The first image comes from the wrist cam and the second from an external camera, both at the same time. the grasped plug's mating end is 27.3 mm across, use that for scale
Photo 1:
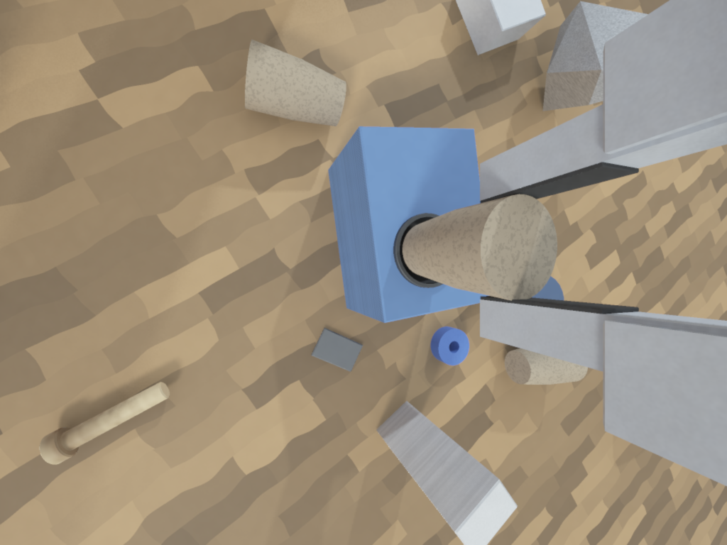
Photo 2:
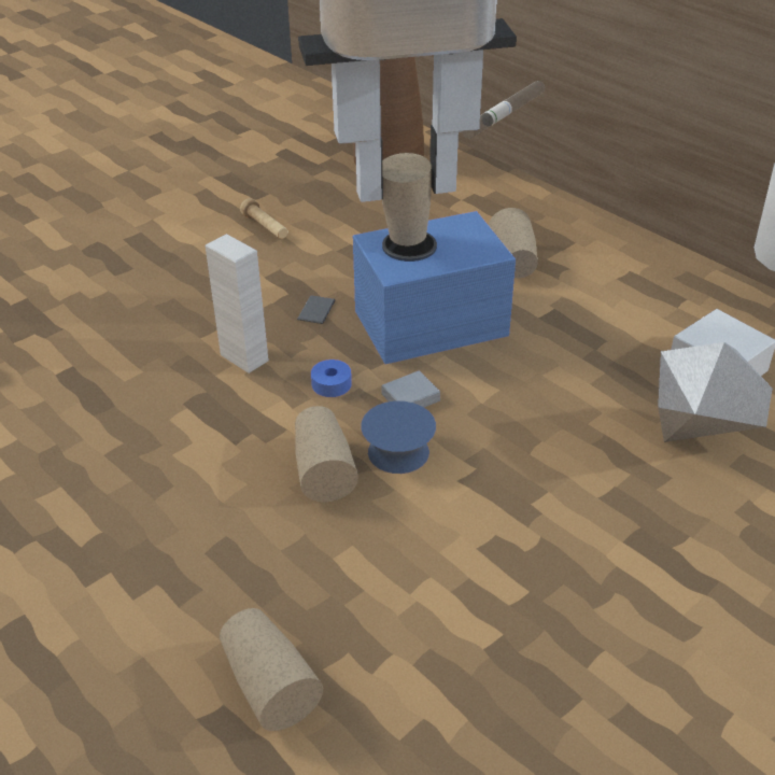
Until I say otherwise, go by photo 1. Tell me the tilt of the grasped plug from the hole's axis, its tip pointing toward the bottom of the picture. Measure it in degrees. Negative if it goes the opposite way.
-3.9
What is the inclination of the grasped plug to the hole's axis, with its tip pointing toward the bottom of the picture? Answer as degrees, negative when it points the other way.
-3.9
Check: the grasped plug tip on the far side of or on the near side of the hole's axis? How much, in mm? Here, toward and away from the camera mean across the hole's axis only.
4 mm to the near side
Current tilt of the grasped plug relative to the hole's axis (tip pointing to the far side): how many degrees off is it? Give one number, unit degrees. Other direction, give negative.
-3.2
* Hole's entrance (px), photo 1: [429, 250]
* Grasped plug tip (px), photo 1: [425, 249]
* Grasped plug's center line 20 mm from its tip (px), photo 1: [458, 249]
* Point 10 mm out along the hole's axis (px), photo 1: [443, 248]
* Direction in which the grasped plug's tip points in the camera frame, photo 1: [-0.39, -0.06, 0.92]
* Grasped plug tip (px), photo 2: [408, 234]
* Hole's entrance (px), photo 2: [409, 242]
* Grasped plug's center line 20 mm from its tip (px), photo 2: [406, 205]
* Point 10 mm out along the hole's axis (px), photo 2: [409, 228]
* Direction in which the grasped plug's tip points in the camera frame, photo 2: [0.05, 0.71, 0.70]
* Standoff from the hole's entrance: 3 mm
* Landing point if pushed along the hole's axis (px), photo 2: [408, 239]
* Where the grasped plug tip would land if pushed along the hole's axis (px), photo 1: [421, 250]
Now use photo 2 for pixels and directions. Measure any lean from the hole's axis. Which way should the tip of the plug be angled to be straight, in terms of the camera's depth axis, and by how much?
Toward the camera, 4.4°
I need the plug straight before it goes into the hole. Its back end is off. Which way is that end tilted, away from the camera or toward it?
Toward the camera.
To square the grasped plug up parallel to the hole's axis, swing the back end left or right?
Right
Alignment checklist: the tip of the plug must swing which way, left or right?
left
